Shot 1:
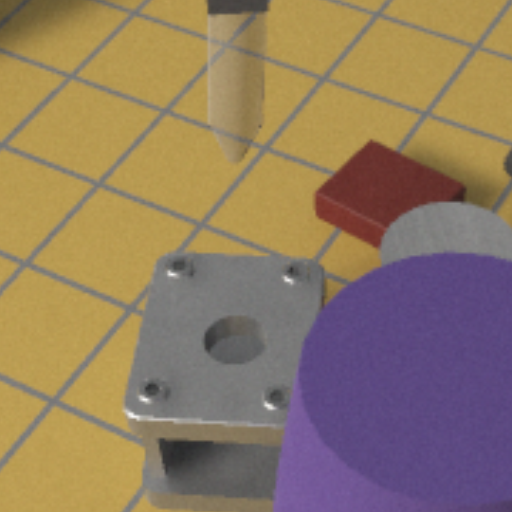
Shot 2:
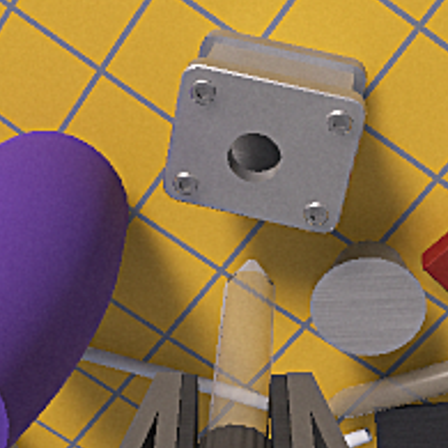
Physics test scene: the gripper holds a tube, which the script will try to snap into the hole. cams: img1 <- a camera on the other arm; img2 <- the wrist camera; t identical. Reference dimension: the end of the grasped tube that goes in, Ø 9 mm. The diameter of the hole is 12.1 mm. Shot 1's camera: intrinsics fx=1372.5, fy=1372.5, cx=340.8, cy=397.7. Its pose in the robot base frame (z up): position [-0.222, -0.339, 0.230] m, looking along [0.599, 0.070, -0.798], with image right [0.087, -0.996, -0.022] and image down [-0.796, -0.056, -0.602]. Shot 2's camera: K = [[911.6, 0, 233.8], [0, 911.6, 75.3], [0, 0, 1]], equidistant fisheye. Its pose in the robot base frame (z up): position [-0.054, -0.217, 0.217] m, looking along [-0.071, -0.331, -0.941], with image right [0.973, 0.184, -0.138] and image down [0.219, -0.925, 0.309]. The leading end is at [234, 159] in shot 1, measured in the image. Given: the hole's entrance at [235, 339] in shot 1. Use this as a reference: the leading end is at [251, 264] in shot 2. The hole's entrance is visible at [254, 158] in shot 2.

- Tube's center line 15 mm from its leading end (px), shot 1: [236, 84]
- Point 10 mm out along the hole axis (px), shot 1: [231, 304]
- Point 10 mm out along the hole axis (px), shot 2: [248, 176]
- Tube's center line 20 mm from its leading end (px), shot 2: [246, 333]
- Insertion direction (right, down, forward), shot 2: [0.14, -0.31, 0.94]
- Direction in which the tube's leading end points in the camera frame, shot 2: [0.06, -0.40, 0.91]
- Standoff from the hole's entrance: 41.2 mm
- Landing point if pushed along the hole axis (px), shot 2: [273, 173]
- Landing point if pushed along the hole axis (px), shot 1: [253, 319]
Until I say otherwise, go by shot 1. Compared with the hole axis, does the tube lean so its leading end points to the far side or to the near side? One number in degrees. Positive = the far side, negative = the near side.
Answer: -4.1
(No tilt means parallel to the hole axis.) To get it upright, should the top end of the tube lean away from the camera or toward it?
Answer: toward
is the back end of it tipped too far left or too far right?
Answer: right
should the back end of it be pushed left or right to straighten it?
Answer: left
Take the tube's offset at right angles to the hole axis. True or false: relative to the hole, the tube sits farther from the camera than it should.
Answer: True
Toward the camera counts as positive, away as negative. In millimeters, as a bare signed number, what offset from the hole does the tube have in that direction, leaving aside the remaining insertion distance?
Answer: -4.4
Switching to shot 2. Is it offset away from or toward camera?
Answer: Away
